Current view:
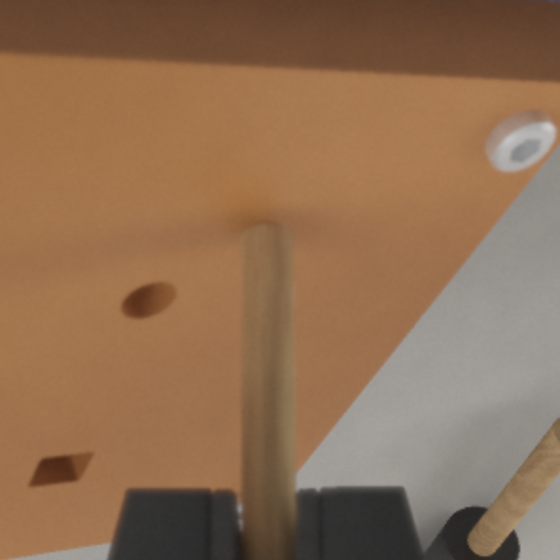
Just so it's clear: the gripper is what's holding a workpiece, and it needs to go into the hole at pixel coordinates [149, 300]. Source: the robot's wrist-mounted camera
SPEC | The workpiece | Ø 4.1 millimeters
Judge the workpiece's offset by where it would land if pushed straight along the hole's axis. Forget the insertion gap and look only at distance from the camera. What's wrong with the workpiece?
Too close to the camera.

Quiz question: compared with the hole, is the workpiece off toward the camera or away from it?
Toward it

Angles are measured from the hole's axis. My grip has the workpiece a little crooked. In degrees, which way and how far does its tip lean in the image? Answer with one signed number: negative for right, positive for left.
-20.8°

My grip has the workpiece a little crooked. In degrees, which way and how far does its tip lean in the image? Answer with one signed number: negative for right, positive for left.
-20.8°

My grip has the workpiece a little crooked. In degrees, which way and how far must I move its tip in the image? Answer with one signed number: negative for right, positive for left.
20.8°

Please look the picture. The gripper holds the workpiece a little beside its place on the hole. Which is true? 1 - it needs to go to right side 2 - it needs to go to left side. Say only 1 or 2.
2

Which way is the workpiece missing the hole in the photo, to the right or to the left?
It's missing it to the right.

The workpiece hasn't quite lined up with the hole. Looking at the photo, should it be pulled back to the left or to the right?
It should be pulled back to the left.
